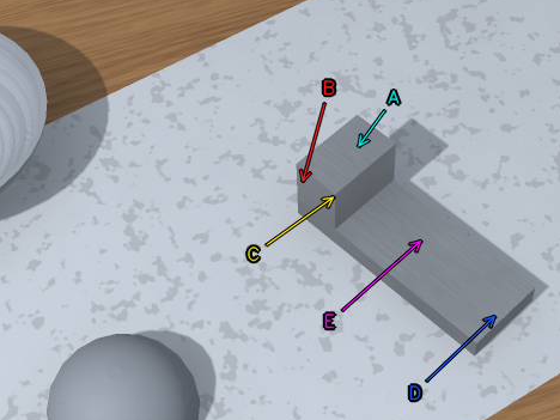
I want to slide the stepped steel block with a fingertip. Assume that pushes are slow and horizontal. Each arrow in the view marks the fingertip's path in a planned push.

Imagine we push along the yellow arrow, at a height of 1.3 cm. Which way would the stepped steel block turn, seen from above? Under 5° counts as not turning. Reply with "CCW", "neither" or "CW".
CW
